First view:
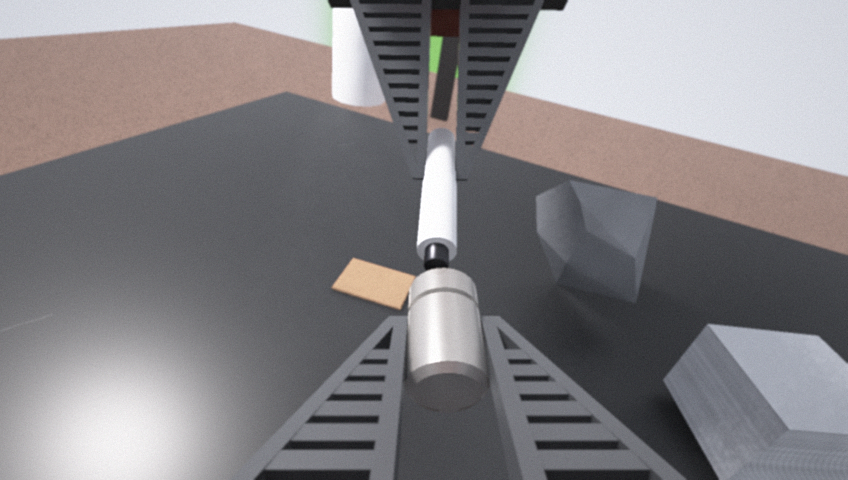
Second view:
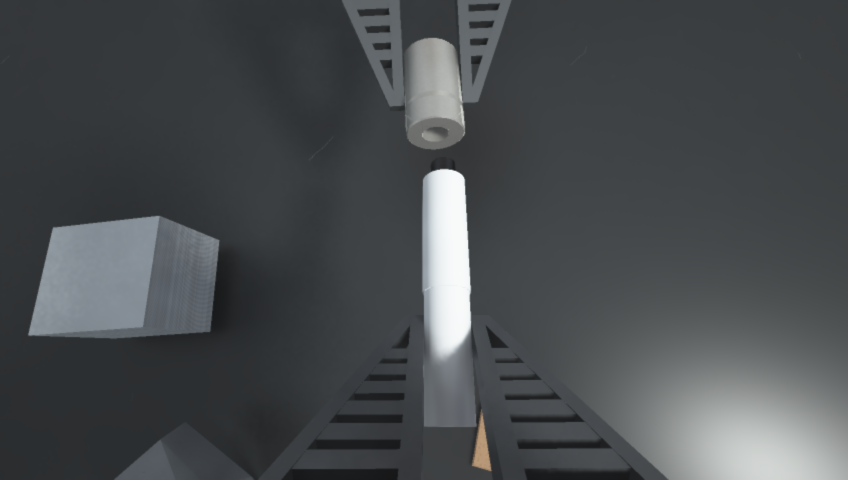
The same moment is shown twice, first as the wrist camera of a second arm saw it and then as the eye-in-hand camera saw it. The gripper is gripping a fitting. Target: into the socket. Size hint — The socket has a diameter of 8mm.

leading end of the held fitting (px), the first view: [436, 266]
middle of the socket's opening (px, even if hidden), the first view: [442, 292]
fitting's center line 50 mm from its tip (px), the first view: [440, 165]
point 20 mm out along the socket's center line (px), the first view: [440, 245]
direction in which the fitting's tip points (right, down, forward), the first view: [-0.05, 0.70, -0.71]
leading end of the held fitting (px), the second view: [443, 164]
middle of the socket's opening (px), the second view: [435, 134]
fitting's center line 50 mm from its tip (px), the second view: [447, 338]
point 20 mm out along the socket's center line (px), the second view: [440, 195]
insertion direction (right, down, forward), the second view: [-0.05, -0.95, 0.32]
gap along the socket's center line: 10.1 mm
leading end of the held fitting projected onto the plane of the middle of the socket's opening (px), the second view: [440, 133]
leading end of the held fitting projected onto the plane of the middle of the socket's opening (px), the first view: [436, 291]

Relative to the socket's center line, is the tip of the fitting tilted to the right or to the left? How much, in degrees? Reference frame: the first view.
left, 3.2°

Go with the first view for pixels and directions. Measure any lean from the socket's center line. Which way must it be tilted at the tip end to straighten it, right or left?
right

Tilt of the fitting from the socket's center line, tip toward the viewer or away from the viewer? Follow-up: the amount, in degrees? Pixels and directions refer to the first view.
away, 7.9°

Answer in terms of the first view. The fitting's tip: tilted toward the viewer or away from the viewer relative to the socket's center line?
away

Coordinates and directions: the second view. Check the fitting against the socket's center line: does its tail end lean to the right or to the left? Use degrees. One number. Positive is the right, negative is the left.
-2.3

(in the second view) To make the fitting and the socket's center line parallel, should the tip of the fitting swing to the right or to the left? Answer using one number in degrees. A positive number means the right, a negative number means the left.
-2.3

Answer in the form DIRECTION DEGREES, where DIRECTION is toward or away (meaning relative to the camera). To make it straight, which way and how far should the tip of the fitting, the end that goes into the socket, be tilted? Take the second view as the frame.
toward 8.2
